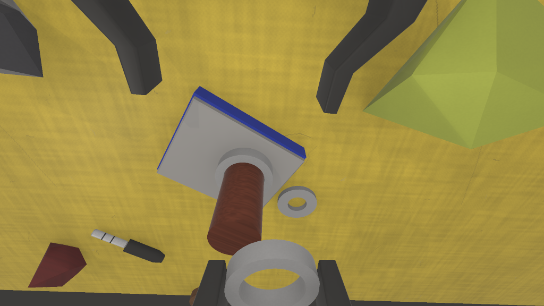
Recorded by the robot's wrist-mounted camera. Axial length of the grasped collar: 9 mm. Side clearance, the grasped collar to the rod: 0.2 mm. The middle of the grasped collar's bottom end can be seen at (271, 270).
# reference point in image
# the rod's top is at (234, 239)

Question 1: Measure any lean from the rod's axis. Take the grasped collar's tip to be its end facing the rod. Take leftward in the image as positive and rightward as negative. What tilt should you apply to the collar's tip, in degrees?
-2°
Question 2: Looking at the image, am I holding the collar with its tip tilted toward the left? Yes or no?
Yes
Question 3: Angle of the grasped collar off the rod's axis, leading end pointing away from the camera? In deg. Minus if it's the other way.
6
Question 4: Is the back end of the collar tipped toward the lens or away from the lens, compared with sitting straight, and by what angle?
Toward the lens, 6°
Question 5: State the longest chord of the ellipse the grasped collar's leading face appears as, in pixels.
88 px
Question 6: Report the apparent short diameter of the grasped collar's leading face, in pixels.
58 px
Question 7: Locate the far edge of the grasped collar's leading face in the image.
(267, 296)
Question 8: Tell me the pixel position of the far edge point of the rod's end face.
(234, 255)
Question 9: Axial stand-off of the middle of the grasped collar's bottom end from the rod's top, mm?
15 mm
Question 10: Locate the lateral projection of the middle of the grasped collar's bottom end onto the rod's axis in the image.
(229, 270)
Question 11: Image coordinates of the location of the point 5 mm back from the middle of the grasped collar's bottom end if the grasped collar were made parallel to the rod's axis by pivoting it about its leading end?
(271, 282)
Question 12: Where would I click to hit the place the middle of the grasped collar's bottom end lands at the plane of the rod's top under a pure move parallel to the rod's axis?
(271, 239)
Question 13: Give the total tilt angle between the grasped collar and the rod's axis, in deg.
6 deg
